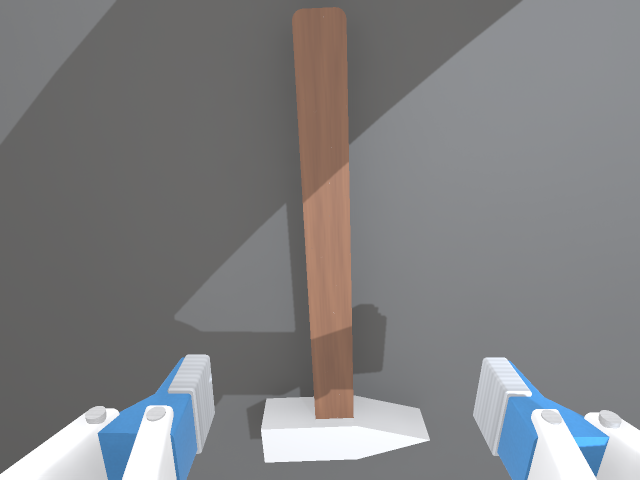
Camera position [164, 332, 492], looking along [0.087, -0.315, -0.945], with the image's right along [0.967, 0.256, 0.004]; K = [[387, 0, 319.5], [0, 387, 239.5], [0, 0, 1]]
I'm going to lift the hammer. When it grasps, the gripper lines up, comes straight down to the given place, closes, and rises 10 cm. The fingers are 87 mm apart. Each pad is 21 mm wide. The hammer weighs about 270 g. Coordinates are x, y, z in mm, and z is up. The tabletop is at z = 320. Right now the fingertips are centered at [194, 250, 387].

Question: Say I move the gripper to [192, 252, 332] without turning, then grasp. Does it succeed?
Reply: Yes
